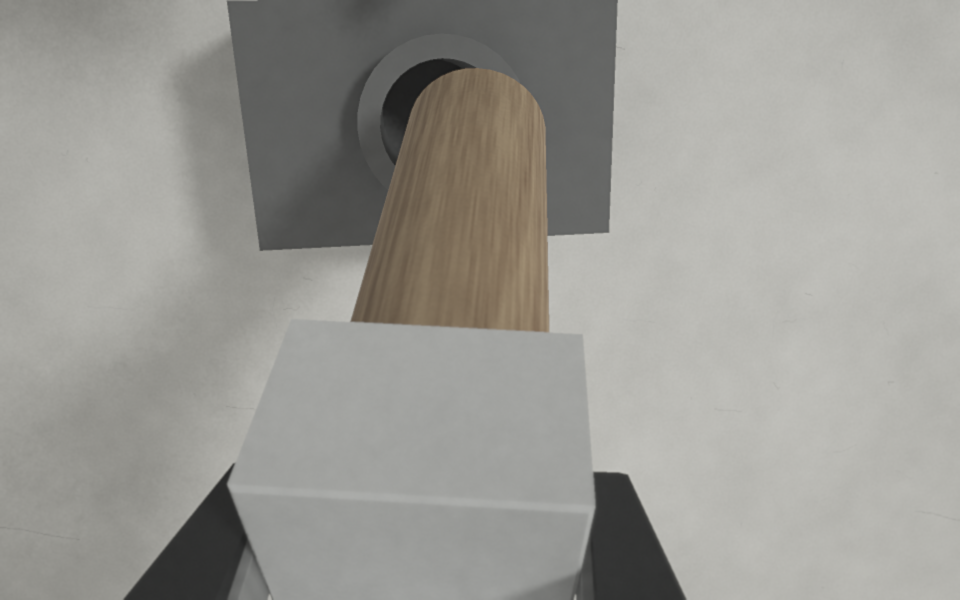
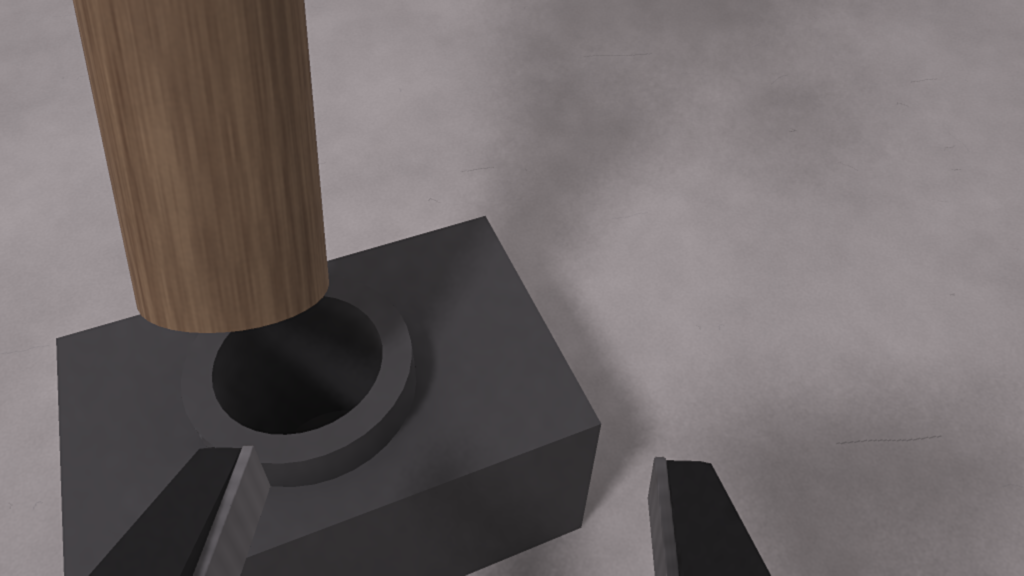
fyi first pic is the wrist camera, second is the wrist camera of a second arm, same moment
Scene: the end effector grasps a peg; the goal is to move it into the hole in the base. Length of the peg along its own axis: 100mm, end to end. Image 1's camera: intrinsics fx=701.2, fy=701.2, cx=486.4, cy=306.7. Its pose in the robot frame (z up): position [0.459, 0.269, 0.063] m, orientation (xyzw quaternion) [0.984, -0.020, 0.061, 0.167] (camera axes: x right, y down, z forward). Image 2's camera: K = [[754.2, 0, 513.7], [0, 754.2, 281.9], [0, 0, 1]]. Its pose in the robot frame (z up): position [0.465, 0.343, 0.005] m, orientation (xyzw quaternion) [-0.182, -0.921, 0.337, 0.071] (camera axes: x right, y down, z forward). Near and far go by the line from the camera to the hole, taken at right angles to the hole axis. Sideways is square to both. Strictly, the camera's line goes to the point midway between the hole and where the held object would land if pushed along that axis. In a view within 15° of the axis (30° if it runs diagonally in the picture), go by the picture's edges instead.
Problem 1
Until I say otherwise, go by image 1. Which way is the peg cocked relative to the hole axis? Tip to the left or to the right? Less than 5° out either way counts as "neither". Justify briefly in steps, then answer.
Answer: Tip at [477, 134]
50 mm back along its center line: [457, 285]
If it were straight, that would be at [515, 167]
The difference has a component of 54.8 px to the left
At about 6.51 px/mm, that's 54.8 / 6.51 = 8.4 mm
Its back end leans asin(8.4 / 50) = 10° that way, so its tip points to the right
So: Right
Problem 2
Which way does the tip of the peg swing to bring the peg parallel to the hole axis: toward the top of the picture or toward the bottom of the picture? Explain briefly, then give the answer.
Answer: Tip at [477, 134]
50 mm back along its center line: [457, 285]
If it were straight, that would be at [515, 167]
The difference has a component of 123.0 px toward the bottom of the picture
At about 6.44 px/mm, that's 123.0 / 6.44 = 19.1 mm
Its back end leans asin(19.1 / 50) = 22° that way, so its tip points toward the top of the picture
So: Down
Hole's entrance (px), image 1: [444, 126]
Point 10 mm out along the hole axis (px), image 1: [447, 129]
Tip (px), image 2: [236, 289]
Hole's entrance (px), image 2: [298, 360]
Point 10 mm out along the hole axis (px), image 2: [286, 327]
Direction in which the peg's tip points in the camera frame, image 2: [-0.02, 0.91, 0.42]
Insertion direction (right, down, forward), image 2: [-0.01, 0.65, 0.76]
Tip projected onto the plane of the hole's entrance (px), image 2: [270, 368]
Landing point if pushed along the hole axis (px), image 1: [466, 125]
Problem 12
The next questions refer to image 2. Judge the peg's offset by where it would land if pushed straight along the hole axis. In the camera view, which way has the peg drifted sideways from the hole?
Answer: To the left
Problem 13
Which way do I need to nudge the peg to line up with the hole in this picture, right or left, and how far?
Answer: Right, 5.2 mm
